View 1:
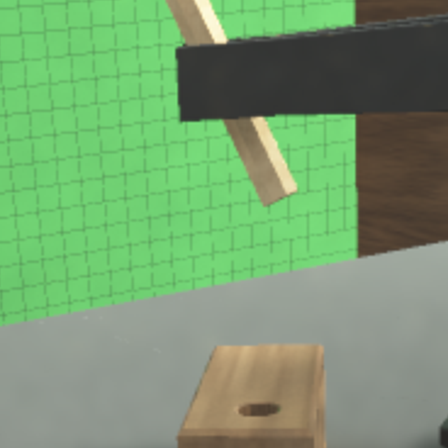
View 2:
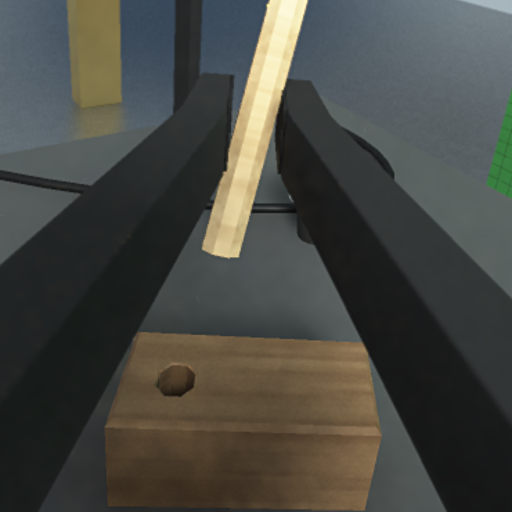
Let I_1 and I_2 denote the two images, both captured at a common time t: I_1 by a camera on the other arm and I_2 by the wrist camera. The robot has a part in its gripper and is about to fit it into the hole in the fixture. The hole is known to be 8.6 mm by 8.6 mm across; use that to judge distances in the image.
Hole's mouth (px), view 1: (257, 408)
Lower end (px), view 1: (280, 198)
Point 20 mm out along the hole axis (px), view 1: (254, 316)
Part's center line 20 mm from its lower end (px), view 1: (238, 109)
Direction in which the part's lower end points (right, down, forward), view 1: [0.43, 0.90, 0.01]
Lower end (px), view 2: (220, 251)
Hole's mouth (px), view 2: (176, 379)
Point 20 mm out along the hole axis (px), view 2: (178, 314)
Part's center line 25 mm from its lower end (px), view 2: (252, 132)
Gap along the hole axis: 42.0 mm
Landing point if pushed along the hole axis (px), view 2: (211, 400)
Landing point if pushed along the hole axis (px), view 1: (286, 394)
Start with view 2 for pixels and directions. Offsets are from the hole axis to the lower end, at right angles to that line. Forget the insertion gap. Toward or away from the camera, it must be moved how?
Away from the camera
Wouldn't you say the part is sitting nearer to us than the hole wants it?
Yes
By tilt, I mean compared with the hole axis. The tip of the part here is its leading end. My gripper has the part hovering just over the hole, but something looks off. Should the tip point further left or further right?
Further right.
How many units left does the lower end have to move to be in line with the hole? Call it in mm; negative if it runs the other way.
8.2
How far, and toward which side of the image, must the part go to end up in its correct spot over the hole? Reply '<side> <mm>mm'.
left 8.2mm
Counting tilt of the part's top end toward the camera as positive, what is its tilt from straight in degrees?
-23°
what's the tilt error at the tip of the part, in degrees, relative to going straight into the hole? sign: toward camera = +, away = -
+23°
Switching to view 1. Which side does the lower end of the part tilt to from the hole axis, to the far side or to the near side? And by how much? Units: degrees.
13° to the near side
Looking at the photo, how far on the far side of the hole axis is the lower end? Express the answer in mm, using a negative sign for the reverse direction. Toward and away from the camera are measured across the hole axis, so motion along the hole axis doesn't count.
8.5
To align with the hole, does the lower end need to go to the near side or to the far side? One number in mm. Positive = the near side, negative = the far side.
8.5
